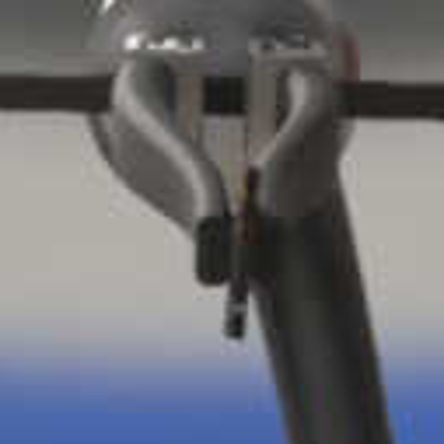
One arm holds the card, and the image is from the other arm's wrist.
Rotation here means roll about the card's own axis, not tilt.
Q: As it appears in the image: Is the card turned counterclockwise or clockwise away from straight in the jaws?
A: Clockwise
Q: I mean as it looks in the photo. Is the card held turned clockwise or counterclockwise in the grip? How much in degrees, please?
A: Clockwise, 5°
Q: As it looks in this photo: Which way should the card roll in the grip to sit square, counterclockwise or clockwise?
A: Counterclockwise
